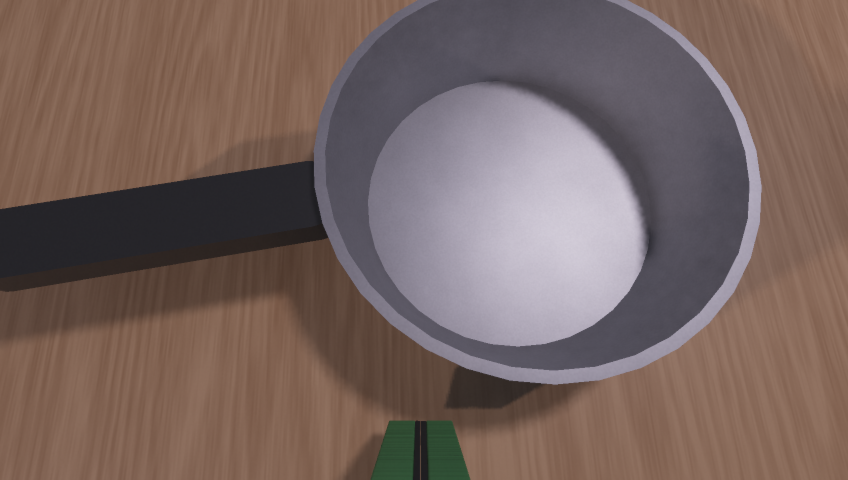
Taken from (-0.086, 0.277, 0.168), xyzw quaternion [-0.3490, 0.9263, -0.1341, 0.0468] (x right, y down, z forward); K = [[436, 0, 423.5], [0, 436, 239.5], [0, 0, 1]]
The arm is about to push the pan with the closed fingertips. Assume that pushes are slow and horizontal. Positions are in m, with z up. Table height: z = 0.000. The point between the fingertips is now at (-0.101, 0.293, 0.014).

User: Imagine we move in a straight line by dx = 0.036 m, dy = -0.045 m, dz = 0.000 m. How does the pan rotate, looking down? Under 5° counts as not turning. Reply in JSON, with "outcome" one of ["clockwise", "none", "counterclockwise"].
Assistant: {"outcome": "clockwise"}

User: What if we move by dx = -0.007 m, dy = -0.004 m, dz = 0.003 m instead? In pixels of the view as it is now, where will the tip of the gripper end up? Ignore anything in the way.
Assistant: (446, 444)

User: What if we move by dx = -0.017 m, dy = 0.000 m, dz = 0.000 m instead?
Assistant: (459, 476)

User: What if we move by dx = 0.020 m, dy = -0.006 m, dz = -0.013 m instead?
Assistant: (389, 379)

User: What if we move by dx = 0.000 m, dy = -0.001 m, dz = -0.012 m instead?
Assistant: (422, 431)

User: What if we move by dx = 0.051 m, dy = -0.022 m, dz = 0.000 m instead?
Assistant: (354, 285)
